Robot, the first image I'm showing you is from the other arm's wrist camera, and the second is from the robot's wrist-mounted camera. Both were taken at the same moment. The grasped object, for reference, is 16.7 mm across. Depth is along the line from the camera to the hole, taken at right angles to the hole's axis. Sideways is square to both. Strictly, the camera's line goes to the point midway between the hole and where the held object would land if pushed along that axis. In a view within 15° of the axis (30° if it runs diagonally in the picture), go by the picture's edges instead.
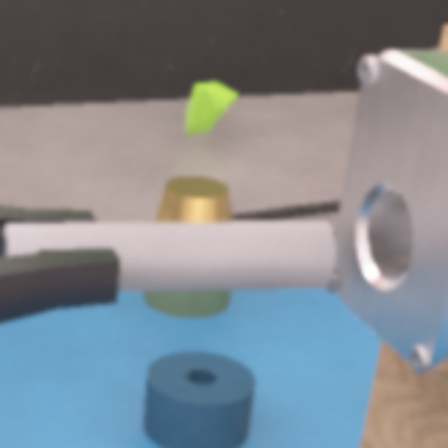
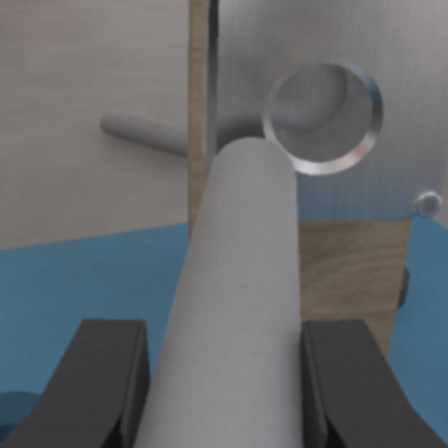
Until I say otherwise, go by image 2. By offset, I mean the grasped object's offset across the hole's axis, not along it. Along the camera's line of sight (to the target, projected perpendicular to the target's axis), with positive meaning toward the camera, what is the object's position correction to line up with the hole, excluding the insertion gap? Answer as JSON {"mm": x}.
{"mm": 1.8}
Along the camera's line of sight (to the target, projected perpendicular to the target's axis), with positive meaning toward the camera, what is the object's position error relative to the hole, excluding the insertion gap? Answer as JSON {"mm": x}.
{"mm": -1.8}
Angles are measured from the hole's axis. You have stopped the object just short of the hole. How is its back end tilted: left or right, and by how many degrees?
Left, 8.8°
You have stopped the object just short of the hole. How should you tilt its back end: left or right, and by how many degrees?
Right, 8.8°
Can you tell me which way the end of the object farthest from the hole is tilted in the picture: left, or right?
Left
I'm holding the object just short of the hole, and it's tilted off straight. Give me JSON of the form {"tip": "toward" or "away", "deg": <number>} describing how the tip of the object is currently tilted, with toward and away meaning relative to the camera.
{"tip": "away", "deg": 4.8}
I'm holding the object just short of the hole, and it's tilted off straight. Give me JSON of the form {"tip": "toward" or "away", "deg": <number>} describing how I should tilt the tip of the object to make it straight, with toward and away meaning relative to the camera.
{"tip": "toward", "deg": 4.8}
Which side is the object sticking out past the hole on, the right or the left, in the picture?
left
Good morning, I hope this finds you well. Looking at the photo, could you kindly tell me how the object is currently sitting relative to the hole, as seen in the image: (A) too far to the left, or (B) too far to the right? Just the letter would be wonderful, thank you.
A
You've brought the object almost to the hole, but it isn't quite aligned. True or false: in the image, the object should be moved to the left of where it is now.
False
